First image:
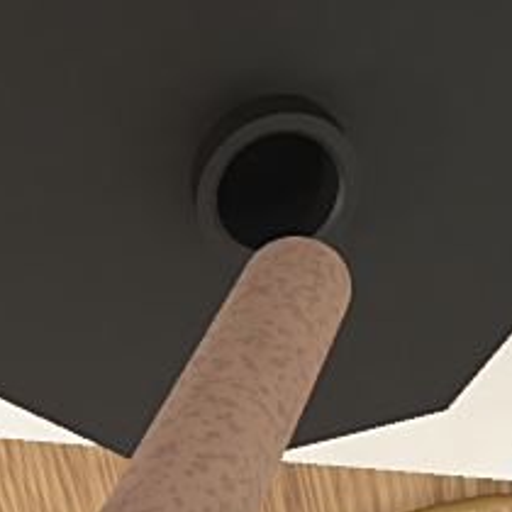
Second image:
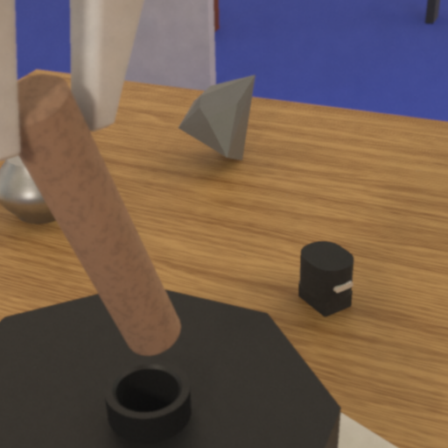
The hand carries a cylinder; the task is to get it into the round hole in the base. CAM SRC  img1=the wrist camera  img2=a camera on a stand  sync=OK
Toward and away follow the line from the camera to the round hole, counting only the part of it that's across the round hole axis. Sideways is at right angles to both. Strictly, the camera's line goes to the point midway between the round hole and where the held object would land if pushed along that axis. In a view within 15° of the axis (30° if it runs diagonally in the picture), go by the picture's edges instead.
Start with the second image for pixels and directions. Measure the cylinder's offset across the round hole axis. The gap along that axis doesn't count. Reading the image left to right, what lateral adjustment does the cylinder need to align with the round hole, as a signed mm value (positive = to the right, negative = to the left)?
-3.8 mm

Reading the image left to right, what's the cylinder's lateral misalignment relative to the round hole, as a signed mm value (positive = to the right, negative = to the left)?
+3.8 mm

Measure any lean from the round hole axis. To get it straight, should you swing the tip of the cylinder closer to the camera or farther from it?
closer

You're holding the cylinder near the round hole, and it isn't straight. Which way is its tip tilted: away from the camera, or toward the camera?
away

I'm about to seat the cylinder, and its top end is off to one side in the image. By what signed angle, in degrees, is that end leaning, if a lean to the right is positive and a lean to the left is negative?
-14°

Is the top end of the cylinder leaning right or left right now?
Left

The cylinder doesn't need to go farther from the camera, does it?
Yes, it does.

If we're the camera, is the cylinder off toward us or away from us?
toward us
